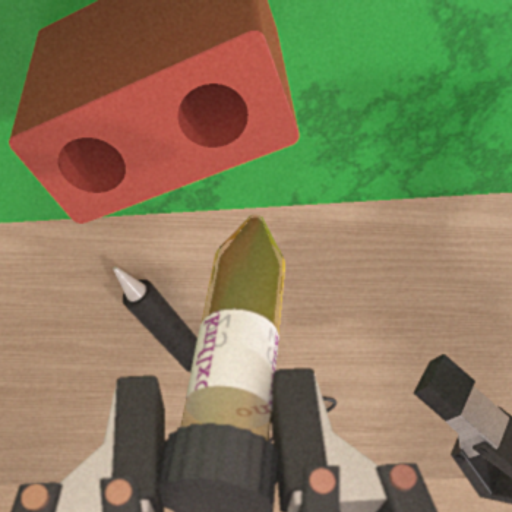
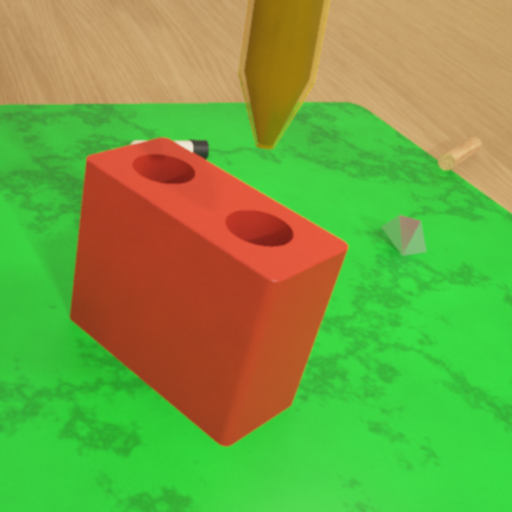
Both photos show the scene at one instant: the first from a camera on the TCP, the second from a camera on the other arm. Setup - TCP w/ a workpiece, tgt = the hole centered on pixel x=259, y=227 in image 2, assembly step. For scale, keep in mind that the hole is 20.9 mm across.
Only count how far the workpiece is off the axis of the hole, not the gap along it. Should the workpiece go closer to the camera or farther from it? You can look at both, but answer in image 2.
Farther
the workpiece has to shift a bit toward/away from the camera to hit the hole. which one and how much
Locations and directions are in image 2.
away, 16 mm
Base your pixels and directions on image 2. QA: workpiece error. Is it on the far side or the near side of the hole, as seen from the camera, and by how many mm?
Near side, 16 mm
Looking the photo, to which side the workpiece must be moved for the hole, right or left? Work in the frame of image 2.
Right
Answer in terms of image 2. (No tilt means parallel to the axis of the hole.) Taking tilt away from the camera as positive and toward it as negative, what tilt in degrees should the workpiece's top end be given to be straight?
-9.2°
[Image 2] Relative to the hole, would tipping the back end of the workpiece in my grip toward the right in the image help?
Yes
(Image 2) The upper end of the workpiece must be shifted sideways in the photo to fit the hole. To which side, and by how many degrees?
Right, 5.3°
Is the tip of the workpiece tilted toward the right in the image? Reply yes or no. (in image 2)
yes
